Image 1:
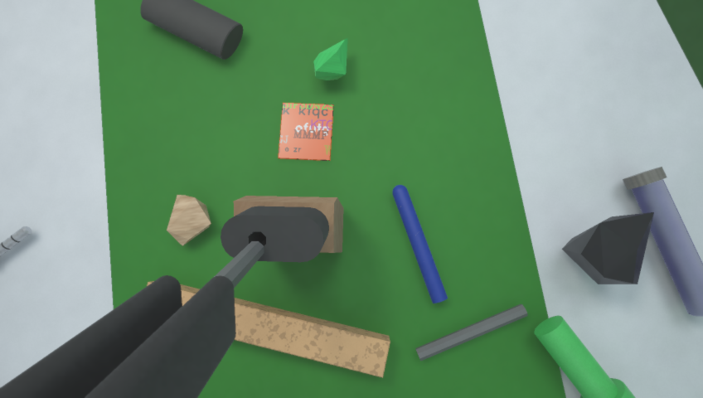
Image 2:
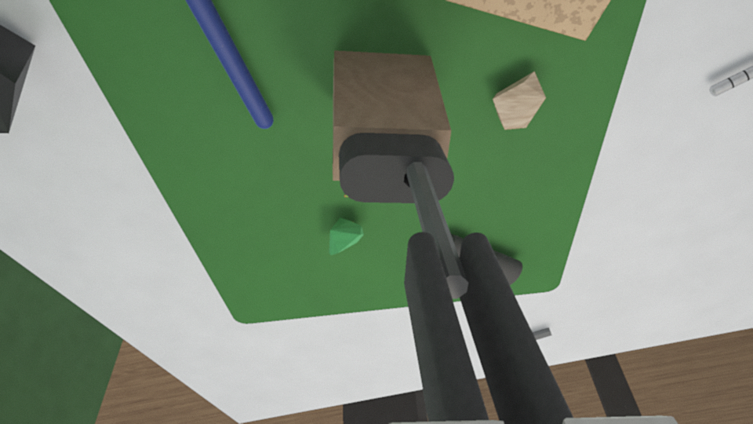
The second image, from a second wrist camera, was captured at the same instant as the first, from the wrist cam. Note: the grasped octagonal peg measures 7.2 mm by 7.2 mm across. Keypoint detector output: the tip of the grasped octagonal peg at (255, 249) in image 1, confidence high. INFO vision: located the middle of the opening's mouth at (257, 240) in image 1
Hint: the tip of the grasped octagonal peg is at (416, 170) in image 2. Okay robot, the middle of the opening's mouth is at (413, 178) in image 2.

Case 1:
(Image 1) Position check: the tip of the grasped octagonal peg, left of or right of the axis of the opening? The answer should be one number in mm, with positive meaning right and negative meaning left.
-0.6

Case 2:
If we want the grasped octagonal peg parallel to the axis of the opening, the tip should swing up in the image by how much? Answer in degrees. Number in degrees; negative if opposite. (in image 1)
-1

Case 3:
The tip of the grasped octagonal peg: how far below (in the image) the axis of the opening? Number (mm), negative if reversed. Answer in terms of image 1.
3.8

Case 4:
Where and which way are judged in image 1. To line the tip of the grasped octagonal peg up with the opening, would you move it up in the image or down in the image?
Up

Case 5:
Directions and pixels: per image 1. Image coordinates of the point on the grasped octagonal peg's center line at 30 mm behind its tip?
(232, 274)

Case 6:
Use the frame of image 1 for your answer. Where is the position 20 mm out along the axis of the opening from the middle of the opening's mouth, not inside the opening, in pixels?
(241, 253)

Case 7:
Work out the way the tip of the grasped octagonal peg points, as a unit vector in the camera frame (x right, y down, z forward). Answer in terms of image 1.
[0.02, -0.15, 0.99]

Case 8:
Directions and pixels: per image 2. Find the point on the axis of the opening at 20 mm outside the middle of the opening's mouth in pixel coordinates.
(422, 203)

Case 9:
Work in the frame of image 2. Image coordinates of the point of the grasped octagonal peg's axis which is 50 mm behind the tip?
(439, 242)

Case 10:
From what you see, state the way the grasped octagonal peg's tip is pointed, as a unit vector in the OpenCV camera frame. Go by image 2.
[-0.07, -0.49, 0.87]

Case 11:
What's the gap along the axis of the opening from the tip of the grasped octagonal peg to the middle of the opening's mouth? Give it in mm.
1.2 mm

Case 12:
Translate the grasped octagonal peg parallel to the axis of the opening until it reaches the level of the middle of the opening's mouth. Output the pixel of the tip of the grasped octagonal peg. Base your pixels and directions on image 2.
(416, 169)

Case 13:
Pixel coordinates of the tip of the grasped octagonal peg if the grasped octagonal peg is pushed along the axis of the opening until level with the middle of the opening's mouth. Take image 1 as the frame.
(256, 248)
